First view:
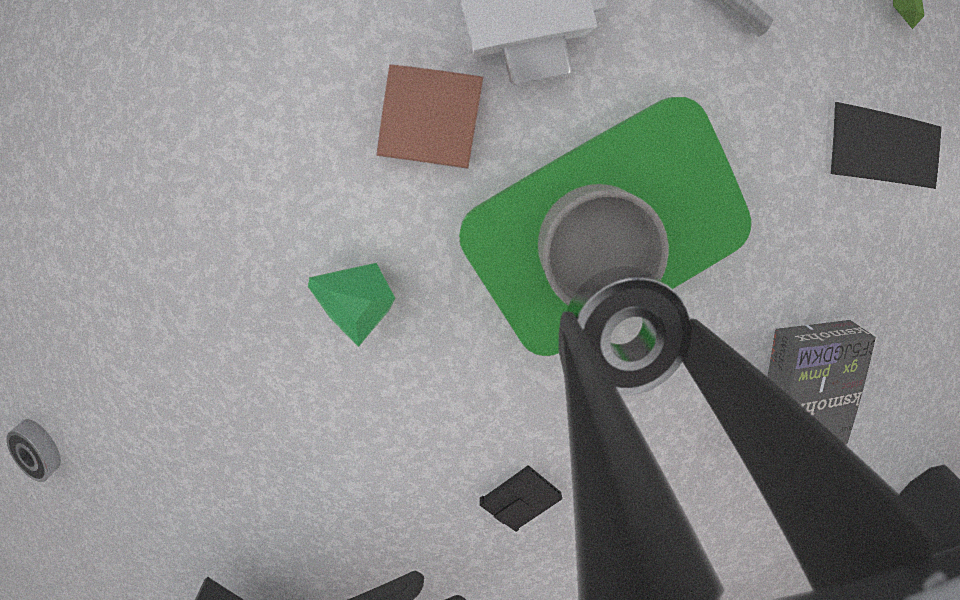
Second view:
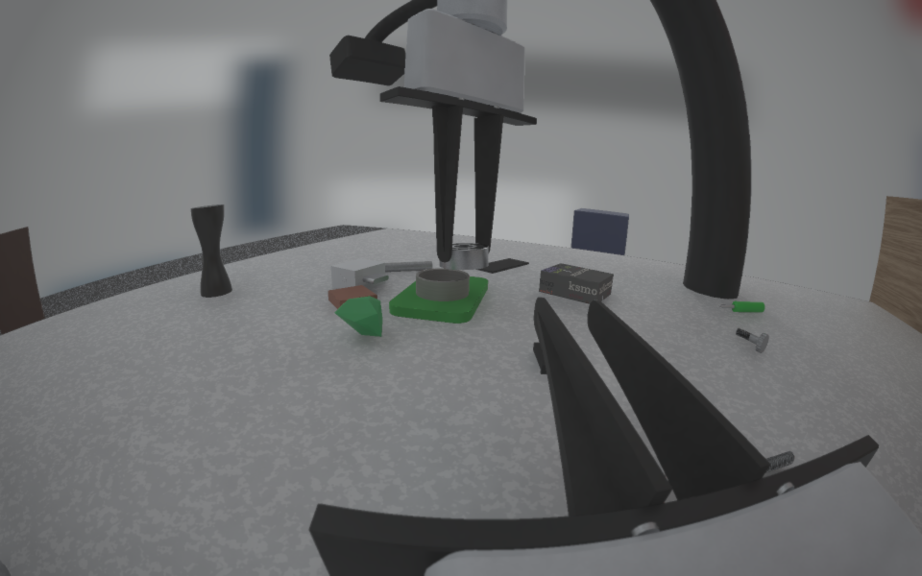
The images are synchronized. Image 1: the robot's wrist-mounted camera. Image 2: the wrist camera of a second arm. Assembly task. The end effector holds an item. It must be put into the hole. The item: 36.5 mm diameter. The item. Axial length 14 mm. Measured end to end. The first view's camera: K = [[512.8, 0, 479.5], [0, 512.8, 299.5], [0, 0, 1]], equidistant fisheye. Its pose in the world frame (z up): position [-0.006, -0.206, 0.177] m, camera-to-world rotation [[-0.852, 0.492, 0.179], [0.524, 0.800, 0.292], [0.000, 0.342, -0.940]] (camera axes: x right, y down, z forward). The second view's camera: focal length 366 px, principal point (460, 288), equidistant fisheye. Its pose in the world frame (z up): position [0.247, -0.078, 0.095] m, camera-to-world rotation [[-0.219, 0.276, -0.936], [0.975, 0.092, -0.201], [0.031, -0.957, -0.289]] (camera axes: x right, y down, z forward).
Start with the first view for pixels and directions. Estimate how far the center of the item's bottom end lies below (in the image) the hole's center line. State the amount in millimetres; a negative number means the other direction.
19.0
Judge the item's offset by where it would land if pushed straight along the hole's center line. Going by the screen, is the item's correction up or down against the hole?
The correction is up on the screen.
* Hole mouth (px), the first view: (607, 255)
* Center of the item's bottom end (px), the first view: (621, 323)
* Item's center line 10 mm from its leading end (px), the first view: (629, 334)
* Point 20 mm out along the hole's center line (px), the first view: (624, 273)
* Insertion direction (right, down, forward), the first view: [0.00, -0.34, 0.94]
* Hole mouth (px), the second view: (442, 274)
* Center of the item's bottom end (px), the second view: (463, 264)
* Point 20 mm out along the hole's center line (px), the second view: (443, 249)
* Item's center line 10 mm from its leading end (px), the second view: (463, 251)
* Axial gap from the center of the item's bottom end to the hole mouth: 10.6 mm
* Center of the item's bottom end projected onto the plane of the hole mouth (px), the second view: (463, 278)
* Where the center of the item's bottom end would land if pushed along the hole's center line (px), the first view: (613, 311)
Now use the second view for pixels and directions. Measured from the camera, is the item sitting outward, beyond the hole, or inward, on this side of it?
Inward
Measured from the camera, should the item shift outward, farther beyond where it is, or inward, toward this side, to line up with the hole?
Outward
